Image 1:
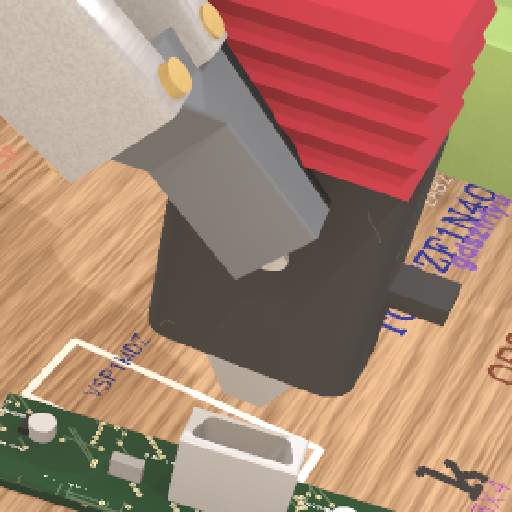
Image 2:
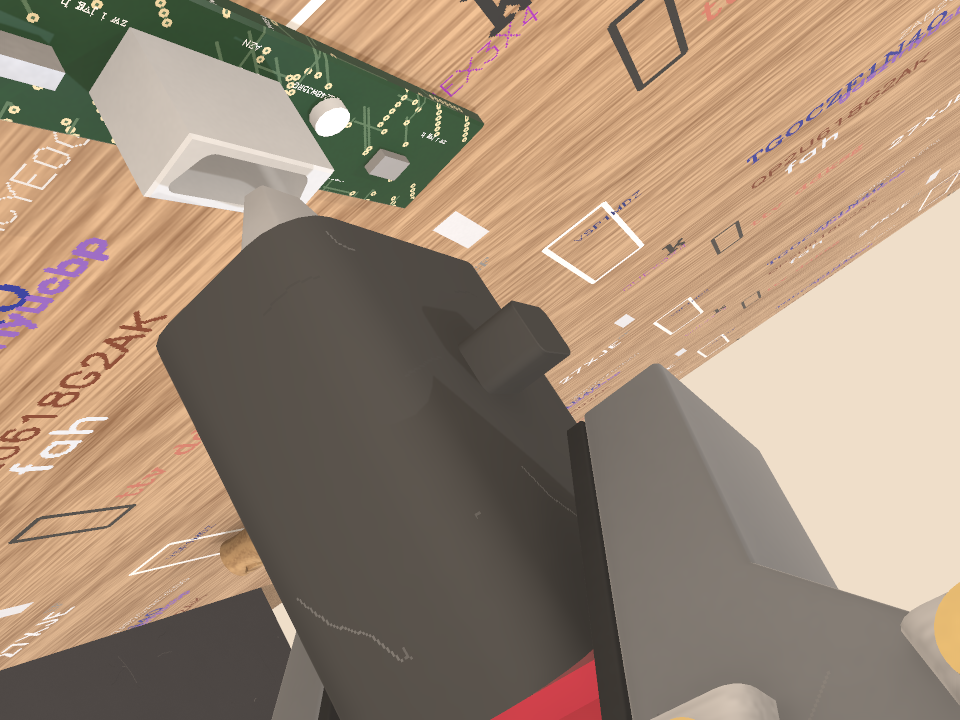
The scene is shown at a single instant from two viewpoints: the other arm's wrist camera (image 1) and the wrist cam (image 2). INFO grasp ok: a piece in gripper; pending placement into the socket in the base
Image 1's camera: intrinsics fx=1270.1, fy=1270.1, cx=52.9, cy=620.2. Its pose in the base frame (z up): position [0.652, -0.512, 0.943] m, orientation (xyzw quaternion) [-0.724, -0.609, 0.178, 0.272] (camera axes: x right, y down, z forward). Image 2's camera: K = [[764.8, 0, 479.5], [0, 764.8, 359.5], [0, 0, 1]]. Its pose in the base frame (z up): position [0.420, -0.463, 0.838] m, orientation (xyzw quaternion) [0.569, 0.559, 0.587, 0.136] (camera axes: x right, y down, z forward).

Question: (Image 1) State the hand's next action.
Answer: Roll the piece 7° anticlockwise, as seen from its tail end. Move the piece 2 mm to the right and 4 mm nearer to the camera. Then slide it straight in.
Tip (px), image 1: [244, 396]
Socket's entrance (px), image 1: [245, 439]
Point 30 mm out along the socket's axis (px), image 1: [279, 308]
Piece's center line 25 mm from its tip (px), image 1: [272, 285]
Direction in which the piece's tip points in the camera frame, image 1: [-0.07, 0.61, 0.79]
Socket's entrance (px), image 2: [248, 184]
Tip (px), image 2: [274, 198]
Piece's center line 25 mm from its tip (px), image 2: [380, 379]
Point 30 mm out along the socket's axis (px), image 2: [366, 389]
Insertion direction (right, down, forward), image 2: [-0.52, -0.81, 0.27]
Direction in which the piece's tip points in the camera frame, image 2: [-0.52, -0.81, 0.27]
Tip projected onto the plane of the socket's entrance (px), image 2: [250, 157]
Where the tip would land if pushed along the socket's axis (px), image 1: [238, 421]
